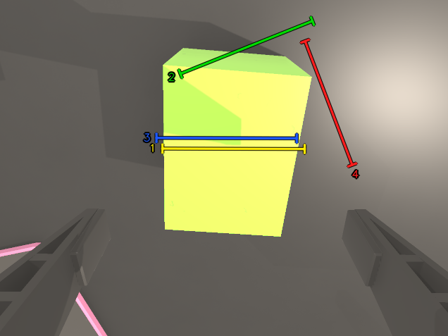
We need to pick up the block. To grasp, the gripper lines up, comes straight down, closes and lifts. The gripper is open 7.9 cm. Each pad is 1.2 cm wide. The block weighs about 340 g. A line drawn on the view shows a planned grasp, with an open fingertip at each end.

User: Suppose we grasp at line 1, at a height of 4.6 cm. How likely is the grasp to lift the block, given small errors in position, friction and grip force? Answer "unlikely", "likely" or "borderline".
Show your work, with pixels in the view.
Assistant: Open fingertips: (162, 148) and (304, 149)
Way in: clear.
The fingers overlap it by 2.1 cm from their tips.
Width at the pads: 6.5 cm
Once gripped, the pads press on it head-on.
Weight: about 340 g
Center of mass: (229, 136), 0.2 cm horizontally from the middle of where it's gripped
The pads can hold that.
Answer: likely
